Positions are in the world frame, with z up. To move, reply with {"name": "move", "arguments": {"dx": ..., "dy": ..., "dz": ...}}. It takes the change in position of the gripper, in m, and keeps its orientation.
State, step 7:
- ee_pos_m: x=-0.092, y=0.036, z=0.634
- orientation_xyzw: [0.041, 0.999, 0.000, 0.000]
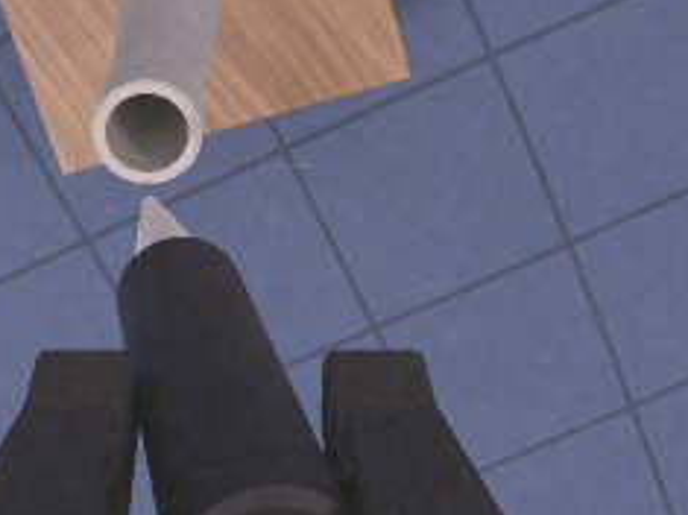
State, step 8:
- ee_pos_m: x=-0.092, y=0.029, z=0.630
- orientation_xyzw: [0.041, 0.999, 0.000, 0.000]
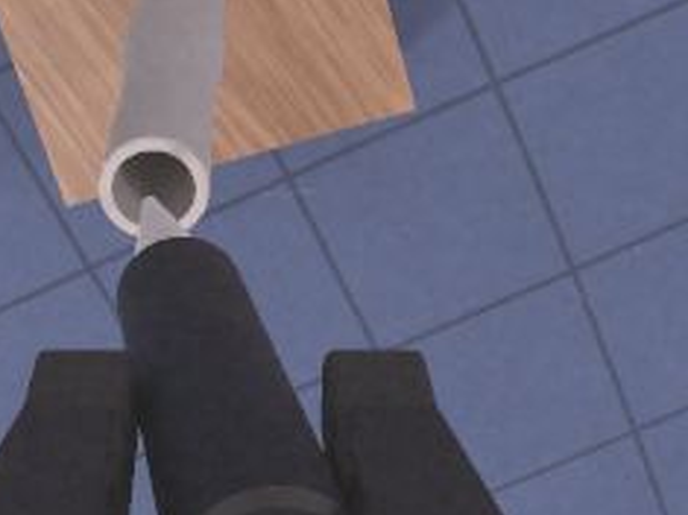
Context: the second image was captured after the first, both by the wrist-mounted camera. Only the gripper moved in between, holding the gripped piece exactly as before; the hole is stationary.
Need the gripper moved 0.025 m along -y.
{"name": "move", "arguments": {"dx": 0.000, "dy": -0.025, "dz": 0.000}}
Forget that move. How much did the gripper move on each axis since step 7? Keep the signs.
x=0.000, y=-0.007, z=-0.004
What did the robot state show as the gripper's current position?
x=-0.092, y=0.029, z=0.630
